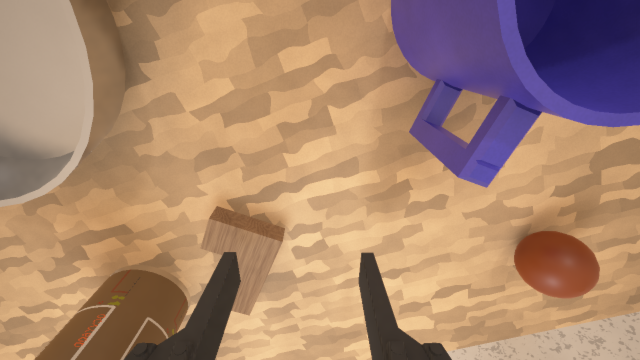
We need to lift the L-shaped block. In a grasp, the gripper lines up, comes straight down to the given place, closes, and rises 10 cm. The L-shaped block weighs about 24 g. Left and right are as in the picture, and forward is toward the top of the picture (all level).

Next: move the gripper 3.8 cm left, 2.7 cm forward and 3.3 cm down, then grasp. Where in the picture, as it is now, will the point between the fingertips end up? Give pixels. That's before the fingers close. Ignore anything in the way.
(244, 199)

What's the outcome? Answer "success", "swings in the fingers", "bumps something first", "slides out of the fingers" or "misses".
slides out of the fingers

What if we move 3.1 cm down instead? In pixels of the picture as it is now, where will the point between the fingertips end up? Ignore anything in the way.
(302, 234)

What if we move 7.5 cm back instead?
(302, 346)

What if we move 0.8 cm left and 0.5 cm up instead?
(285, 274)

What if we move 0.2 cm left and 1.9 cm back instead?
(297, 290)

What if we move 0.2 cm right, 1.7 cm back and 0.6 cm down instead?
(303, 280)

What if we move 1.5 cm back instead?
(300, 285)
